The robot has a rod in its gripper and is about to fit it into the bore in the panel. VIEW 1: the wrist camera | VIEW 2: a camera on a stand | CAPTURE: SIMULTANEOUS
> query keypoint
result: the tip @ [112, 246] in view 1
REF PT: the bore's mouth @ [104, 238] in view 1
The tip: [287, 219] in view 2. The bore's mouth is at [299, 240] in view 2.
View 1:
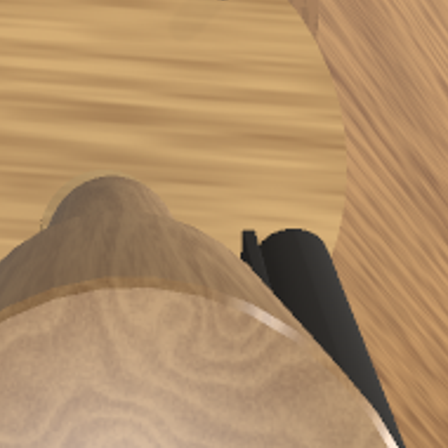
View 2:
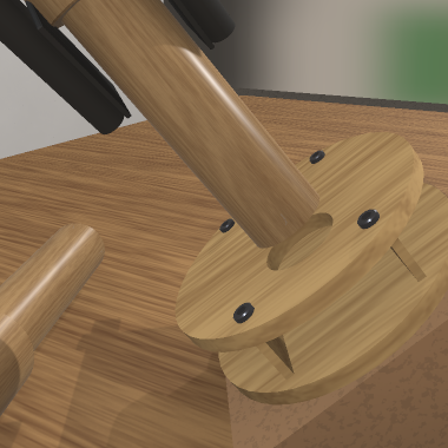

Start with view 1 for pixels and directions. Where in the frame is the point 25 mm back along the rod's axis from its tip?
[113, 271]
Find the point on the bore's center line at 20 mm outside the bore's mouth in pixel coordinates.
[106, 259]
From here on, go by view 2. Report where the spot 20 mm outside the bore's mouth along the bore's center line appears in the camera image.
[262, 195]
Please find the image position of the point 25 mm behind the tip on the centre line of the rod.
[238, 162]
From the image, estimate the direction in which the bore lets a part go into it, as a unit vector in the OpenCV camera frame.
[0.60, 0.75, 0.29]
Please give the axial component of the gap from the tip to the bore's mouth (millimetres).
8 mm
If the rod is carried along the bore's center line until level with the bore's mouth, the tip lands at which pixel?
[302, 238]
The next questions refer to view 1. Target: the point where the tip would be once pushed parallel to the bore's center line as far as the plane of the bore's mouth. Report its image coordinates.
[111, 238]
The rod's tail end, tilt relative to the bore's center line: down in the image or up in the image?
up
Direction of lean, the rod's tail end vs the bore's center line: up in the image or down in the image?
up
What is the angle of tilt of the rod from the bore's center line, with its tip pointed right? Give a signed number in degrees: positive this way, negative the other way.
1.0
